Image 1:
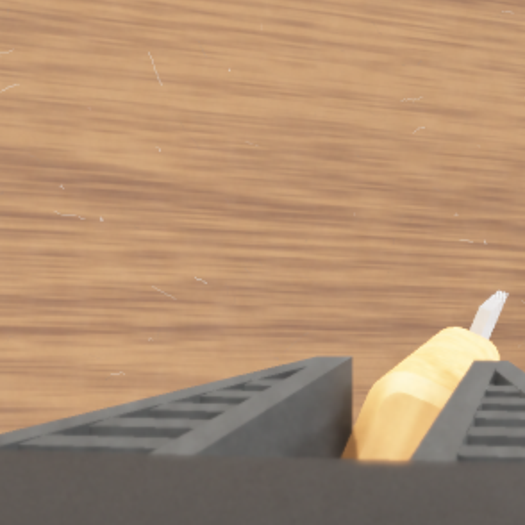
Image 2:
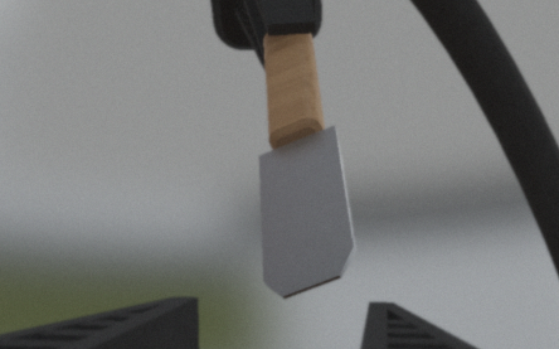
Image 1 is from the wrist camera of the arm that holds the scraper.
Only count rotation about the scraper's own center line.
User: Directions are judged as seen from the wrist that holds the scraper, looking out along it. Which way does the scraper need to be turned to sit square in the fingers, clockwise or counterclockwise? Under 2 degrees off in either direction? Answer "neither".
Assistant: counterclockwise

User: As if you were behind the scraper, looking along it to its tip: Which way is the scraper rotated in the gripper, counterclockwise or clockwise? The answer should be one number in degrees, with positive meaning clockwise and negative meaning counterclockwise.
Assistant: +22

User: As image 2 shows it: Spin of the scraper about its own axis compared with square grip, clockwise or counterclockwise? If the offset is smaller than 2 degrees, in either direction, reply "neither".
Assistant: counterclockwise

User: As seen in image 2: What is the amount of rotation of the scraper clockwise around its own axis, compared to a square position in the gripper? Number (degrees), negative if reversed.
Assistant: -22
